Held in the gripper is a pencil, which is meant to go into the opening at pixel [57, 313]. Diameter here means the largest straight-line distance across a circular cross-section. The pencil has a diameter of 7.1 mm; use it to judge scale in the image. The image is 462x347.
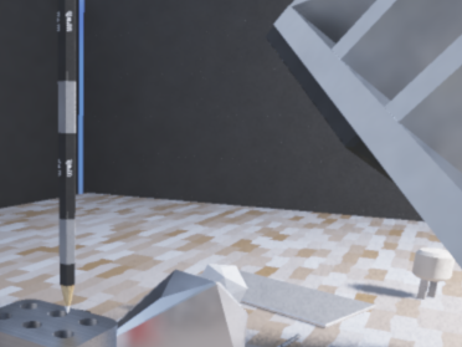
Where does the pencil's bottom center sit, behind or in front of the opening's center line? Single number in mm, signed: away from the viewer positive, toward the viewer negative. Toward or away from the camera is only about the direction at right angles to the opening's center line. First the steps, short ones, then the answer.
Bottom at [67, 312], opening at [57, 313]
Gap along the axis ≈ 2.6 mm
Pushed straight in, it lands at [67, 318]
Its miss has a component of 4.8 px toward the viewer
Scale that way ≈ 0.8 px/mm
Offset = 4.8 / 0.8 = 6.0 mm
=> -6.0
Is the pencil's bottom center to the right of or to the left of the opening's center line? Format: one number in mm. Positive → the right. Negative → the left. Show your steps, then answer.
Bottom at [67, 312], opening at [57, 313]
Gap along the axis ≈ 2.6 mm
Pushed straight in, it lands at [67, 318]
Its miss has a component of 9.9 px to the right
Scale that way ≈ 2.33 px/mm
Offset = 9.9 / 2.33 = 4.2 mm
=> 4.2
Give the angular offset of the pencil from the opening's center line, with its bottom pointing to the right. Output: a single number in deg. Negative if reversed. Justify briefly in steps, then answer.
Bottom at [67, 312]
50 mm back along its center line: [67, 193]
If it were straight, that would be at [67, 193]
The difference has a component of 0.0 px to the left
At about 2.54 px/mm, that's 0.0 / 2.54 = 0.0 mm
Its back end leans asin(0.0 / 50) = 0° that way
=> 0
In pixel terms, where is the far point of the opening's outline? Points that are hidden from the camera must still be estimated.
[57, 310]
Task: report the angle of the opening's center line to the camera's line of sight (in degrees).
70
